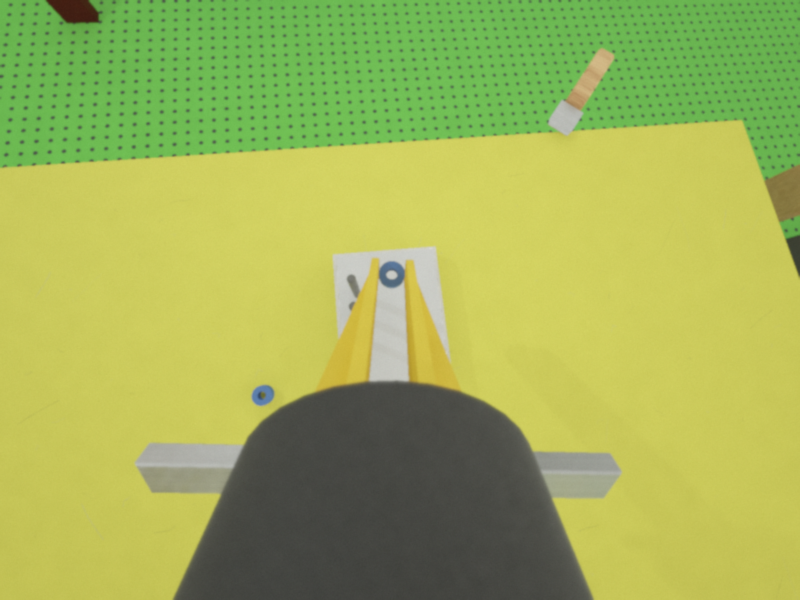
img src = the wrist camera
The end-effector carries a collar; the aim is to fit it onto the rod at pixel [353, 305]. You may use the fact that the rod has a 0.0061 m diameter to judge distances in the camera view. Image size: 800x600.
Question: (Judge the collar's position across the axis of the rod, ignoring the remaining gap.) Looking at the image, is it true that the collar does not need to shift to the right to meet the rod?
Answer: Yes
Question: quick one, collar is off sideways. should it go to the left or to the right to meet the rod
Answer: to the left
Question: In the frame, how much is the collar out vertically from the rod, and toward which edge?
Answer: 16.8 mm, toward the top edge
